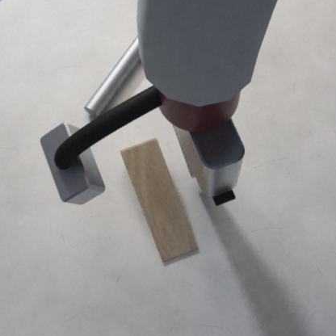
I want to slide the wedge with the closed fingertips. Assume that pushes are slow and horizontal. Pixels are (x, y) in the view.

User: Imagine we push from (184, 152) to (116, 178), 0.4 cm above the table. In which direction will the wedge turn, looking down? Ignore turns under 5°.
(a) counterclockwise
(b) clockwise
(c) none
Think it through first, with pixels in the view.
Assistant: In the view, it goes mostly left.
The center of mass is at (154, 188).
The push's line passes above the center of mass.
Pushing left, above the center of mass, turns it counterclockwise.
Answer: a
